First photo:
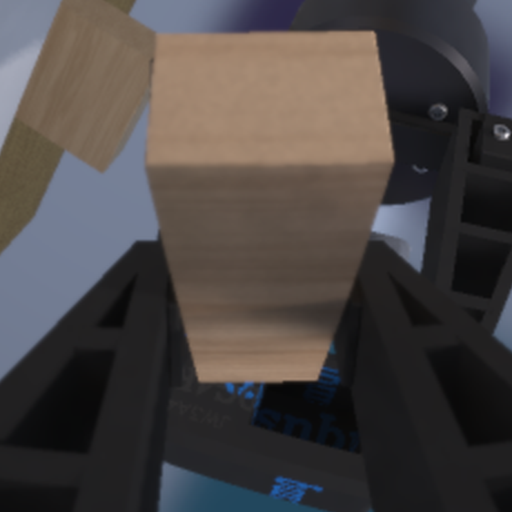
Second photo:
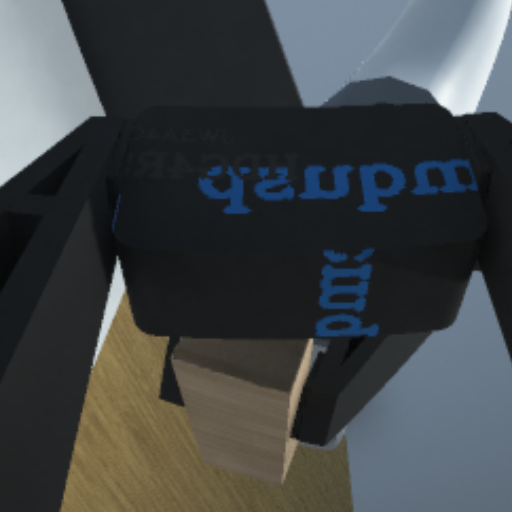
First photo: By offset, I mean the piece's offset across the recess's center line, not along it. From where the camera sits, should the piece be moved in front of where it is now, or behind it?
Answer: in front
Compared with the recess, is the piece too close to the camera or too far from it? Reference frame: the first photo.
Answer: Too far
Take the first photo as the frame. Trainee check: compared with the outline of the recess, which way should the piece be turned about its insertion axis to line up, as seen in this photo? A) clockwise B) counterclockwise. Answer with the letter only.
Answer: A
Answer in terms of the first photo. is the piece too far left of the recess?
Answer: yes
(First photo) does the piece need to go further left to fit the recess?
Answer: no
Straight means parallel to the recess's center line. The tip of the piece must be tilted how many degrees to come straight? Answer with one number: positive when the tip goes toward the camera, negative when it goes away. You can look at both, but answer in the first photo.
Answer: +7°
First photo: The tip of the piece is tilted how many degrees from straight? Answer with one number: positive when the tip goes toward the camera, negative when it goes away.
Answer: -7°
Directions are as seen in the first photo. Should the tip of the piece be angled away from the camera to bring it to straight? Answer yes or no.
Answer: no
